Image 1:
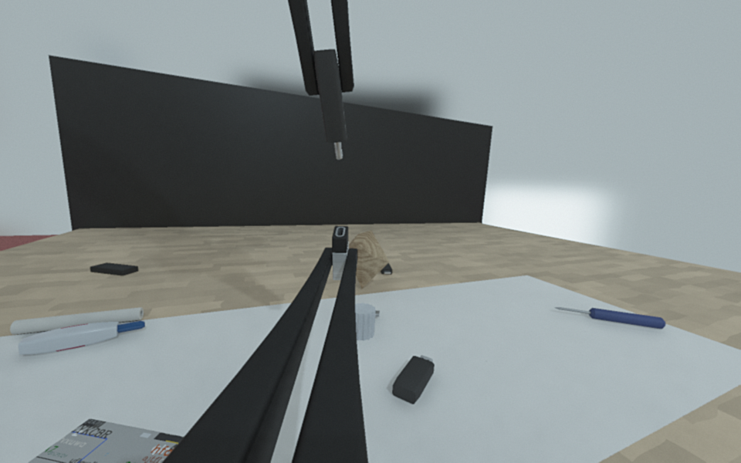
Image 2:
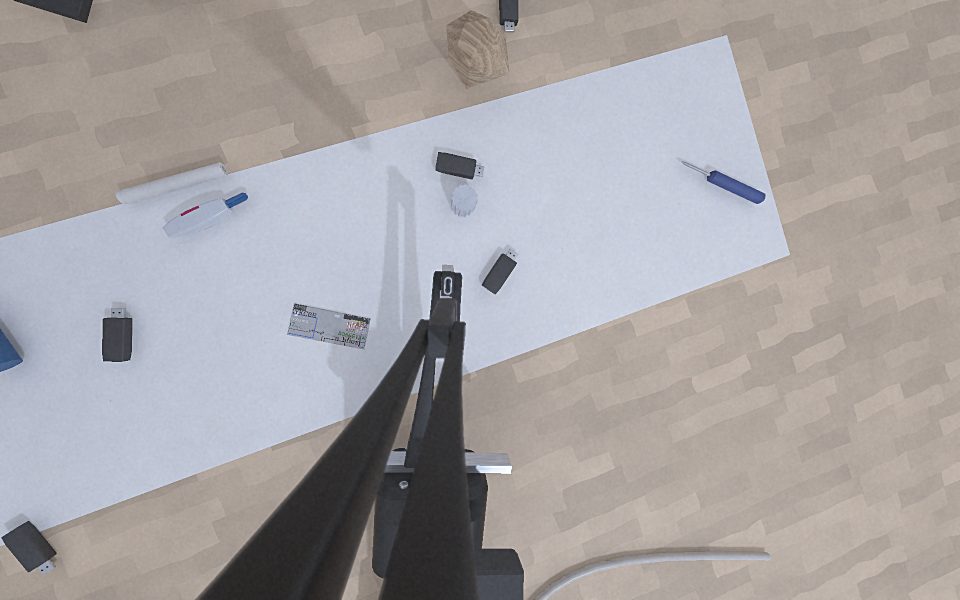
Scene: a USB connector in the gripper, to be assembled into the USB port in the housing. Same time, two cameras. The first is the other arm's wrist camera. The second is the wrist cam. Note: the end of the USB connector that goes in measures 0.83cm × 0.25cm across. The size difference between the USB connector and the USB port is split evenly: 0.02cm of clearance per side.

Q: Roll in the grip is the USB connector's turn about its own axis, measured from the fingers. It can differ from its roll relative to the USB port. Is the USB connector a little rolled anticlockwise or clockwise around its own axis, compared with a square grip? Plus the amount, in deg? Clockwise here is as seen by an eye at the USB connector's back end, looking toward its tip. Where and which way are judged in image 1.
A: Anticlockwise, 3°
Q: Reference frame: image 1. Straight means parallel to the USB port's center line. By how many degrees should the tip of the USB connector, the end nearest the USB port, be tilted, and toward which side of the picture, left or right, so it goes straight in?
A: 7° to the left
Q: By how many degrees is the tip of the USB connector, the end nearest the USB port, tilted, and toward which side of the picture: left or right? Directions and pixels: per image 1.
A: 7° to the right
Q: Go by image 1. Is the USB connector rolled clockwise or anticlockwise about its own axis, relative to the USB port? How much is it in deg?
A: Anticlockwise, 5°
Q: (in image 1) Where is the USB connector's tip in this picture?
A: (339, 157)
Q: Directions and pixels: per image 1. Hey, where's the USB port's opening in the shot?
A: (340, 231)
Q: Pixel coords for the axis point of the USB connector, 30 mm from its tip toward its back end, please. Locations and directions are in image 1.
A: (328, 74)
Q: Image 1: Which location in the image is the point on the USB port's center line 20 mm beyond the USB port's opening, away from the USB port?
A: (340, 191)
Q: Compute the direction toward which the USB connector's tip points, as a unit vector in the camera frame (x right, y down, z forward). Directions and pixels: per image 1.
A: [0.08, 0.88, 0.46]
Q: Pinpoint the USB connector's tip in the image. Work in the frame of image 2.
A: (449, 307)
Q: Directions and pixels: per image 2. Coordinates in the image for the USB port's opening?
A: (447, 285)
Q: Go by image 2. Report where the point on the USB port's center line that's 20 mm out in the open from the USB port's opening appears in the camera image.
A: (448, 297)
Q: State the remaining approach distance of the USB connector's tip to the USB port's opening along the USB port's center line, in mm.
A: 35 mm
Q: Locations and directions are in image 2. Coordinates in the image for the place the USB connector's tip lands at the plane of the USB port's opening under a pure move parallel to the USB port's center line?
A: (447, 285)
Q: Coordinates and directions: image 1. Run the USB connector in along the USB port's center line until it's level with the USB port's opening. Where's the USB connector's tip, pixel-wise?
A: (340, 231)
